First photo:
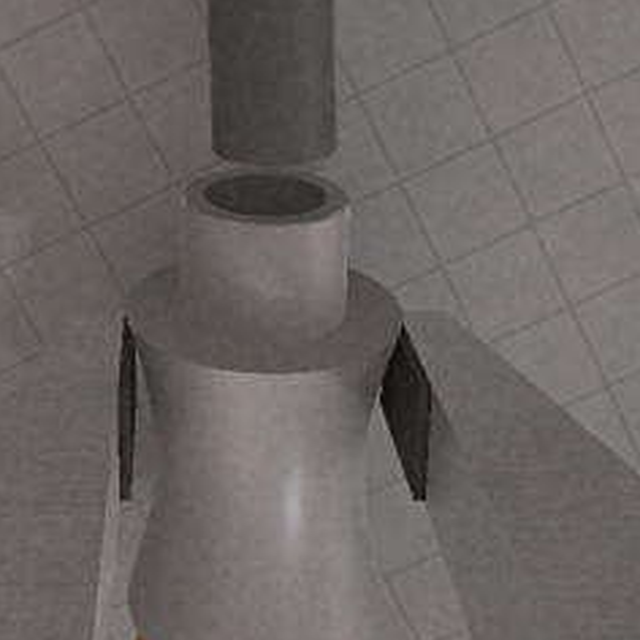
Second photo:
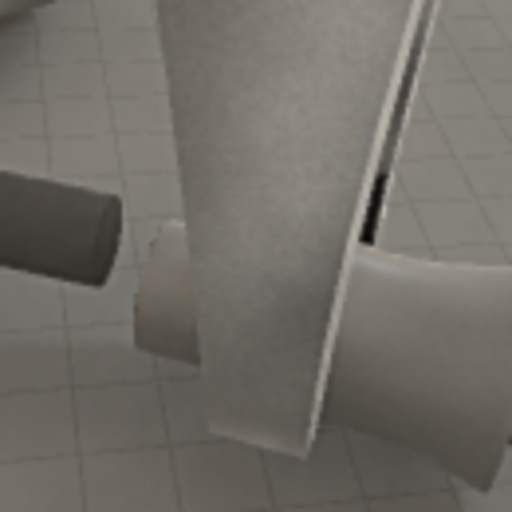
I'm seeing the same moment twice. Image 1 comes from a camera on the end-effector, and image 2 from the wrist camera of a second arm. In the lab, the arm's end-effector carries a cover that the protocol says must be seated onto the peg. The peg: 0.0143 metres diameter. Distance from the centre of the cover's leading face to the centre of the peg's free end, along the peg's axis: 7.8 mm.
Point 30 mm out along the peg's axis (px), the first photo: [280, 386]
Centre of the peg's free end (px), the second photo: [107, 241]
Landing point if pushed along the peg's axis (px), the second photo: [106, 274]
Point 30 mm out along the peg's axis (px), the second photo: [302, 284]
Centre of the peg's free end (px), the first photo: [274, 146]
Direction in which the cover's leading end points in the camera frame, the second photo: [-0.96, -0.25, 0.15]
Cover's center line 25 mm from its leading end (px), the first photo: [260, 382]
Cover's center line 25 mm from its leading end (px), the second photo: [313, 327]
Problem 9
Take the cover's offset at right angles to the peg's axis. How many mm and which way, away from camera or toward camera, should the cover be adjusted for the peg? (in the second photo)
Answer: 3.3 mm toward the camera.
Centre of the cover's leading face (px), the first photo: [264, 194]
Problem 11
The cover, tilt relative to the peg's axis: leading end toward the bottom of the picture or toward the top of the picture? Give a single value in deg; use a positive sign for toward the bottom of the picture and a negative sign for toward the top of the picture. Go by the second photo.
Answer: -2
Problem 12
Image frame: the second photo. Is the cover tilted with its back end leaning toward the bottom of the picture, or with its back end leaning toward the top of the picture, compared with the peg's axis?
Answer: Down
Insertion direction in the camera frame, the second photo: [-0.97, -0.22, 0.12]
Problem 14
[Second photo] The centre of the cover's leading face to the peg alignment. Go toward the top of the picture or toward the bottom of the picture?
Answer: Up
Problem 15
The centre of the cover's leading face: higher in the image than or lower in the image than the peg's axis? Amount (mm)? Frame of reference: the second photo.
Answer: Lower, 4.9 mm
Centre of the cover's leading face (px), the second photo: [155, 285]
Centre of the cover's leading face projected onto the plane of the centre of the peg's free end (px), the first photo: [262, 132]
